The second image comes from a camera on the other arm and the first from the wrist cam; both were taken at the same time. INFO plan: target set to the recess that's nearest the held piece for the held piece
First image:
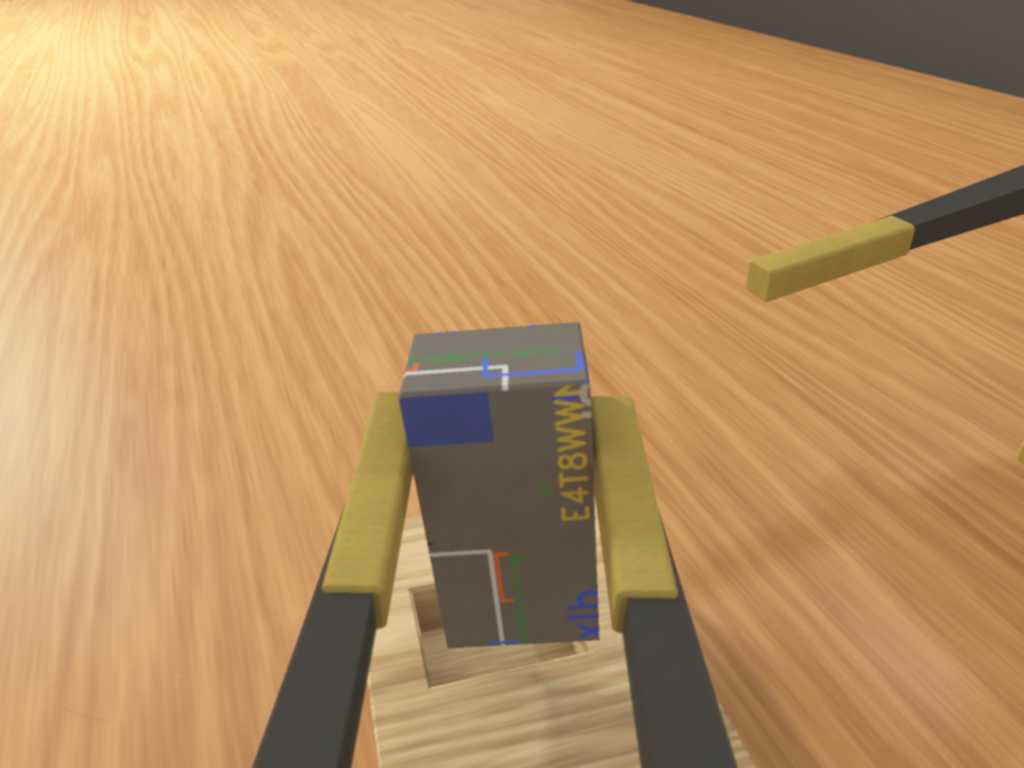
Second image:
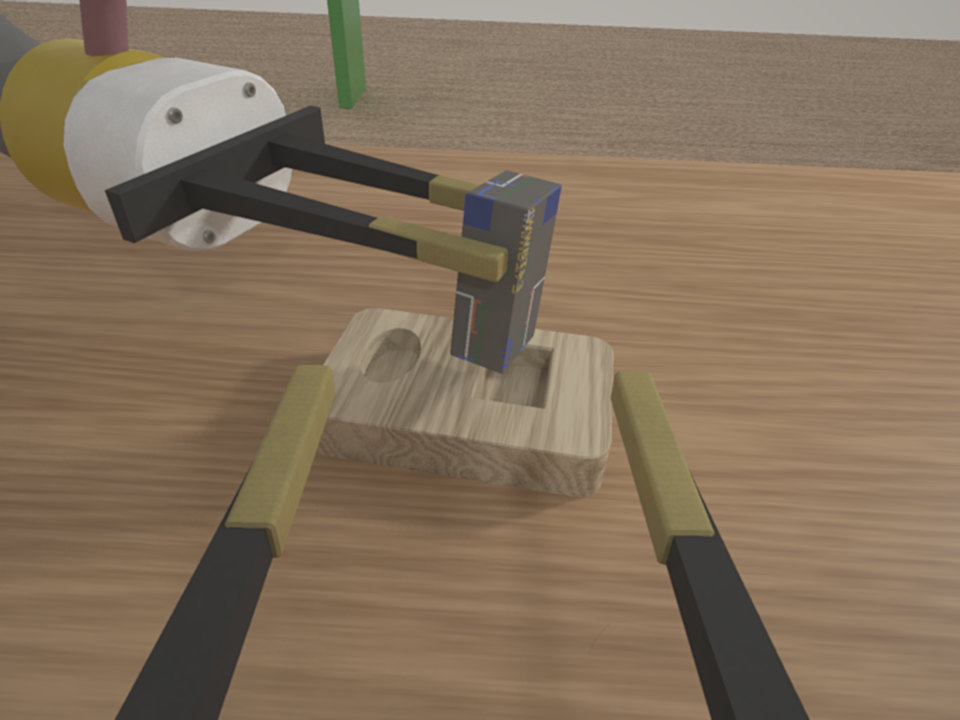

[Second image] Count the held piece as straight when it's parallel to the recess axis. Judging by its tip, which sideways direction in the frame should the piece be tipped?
Right
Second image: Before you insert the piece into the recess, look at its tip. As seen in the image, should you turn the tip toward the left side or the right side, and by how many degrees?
The right side, 4 degrees
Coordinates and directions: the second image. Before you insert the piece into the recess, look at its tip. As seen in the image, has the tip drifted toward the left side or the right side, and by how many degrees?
The left side, 4 degrees
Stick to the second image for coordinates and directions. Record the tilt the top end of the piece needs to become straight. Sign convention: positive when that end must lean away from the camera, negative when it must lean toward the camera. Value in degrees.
-5°
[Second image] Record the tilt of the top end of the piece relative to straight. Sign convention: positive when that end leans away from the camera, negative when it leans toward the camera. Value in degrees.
5°
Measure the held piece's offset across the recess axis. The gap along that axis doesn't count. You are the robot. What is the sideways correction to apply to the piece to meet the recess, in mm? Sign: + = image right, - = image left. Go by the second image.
+8.1 mm
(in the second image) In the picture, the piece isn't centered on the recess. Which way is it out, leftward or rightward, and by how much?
Leftward, 8.1 mm
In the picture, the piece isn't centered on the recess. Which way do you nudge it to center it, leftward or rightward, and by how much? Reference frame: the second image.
Rightward, 8.1 mm
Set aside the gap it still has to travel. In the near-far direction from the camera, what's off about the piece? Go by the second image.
It's too near the camera.
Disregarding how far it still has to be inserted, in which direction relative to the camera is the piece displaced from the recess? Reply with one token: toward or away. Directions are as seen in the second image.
toward
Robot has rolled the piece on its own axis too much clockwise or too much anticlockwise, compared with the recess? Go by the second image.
clockwise
